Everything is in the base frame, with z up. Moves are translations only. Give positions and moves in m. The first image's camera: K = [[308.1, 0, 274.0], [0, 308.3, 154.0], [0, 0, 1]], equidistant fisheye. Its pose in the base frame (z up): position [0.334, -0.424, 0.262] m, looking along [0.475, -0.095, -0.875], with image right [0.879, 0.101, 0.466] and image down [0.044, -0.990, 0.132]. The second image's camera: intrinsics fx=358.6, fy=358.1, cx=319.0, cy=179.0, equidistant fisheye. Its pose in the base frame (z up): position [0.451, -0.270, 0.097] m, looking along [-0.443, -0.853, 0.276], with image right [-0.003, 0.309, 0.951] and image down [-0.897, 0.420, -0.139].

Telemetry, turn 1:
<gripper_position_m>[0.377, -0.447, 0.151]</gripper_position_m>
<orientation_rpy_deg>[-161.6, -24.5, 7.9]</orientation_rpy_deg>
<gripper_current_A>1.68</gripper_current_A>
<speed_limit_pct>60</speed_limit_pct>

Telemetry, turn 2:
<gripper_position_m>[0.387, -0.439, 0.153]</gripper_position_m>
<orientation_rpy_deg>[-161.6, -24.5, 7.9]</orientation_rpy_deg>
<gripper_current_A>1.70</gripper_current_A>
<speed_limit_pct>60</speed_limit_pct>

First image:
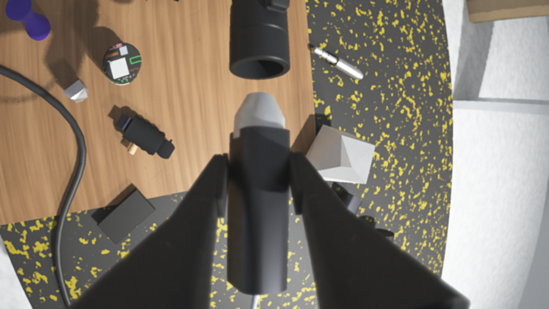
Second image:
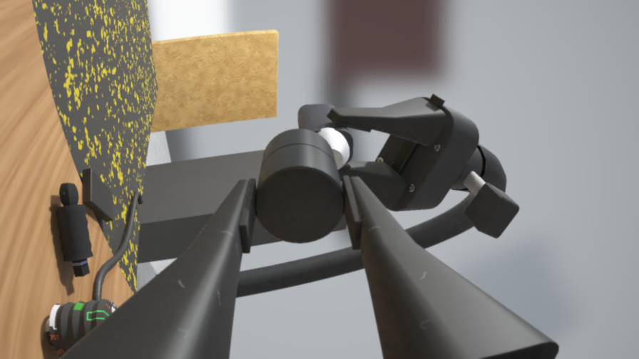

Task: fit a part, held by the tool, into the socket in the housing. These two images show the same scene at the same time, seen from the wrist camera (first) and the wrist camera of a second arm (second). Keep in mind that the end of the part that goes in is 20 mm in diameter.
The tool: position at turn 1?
[0.377, -0.447, 0.151]

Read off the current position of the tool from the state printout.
[0.387, -0.439, 0.153]
